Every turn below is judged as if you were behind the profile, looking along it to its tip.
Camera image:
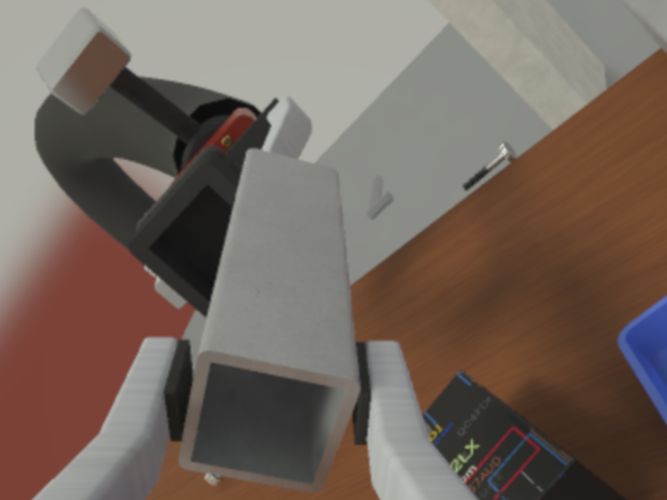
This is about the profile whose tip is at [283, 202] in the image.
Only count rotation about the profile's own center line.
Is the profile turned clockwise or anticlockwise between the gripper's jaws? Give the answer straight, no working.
clockwise
